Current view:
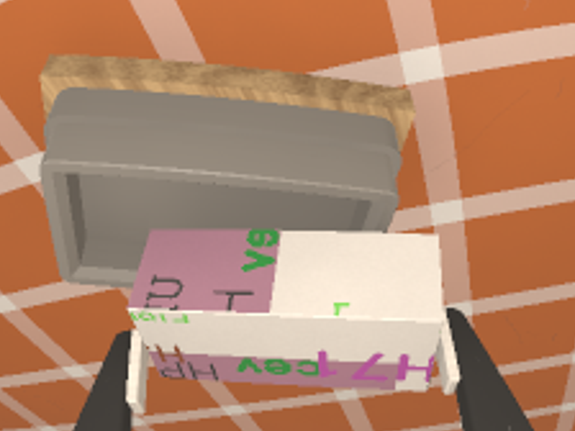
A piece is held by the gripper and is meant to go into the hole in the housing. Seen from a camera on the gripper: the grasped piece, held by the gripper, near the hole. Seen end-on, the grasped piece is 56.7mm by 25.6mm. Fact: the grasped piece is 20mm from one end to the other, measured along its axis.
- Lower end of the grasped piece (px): [295, 271]
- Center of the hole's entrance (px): [213, 241]
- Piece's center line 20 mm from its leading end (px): [285, 353]
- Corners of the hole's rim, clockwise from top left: [63, 180], [373, 208], [340, 295], [78, 272]
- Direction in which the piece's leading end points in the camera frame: [0.13, -0.81, 0.57]
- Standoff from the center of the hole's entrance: 4 mm
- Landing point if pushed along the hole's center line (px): [295, 254]
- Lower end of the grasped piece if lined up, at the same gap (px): [212, 258]
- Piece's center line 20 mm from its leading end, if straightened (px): [297, 353]
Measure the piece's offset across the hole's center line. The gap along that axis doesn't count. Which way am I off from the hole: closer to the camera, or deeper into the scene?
Deeper into the scene.
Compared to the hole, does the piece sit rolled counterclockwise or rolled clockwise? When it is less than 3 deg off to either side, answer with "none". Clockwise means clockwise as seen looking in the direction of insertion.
Counterclockwise
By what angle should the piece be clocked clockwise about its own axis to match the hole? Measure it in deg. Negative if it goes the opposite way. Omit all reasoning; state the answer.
+14
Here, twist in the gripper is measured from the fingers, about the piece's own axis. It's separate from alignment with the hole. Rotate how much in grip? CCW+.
-2°
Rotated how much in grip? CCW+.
+2°
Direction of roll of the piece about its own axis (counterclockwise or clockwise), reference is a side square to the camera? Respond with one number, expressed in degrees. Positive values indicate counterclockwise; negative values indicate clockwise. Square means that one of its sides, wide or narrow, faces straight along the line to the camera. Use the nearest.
+8
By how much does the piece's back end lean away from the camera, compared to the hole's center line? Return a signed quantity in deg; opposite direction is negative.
0
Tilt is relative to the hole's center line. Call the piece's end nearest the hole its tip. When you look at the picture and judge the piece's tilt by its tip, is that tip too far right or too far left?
The tip is too far right.
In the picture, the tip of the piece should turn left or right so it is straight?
left
